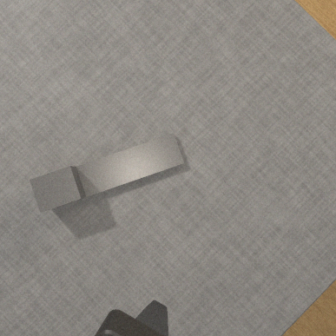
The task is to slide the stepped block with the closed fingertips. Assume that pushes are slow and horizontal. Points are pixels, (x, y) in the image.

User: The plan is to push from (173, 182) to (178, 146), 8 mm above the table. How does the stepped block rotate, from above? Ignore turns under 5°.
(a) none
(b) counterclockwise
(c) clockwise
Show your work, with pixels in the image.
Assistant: In the image, it goes mostly up.
The center of mass is at (87, 179).
The push's line passes right of the center of mass.
Pushing up, right of the center of mass, turns it counterclockwise.
Answer: b
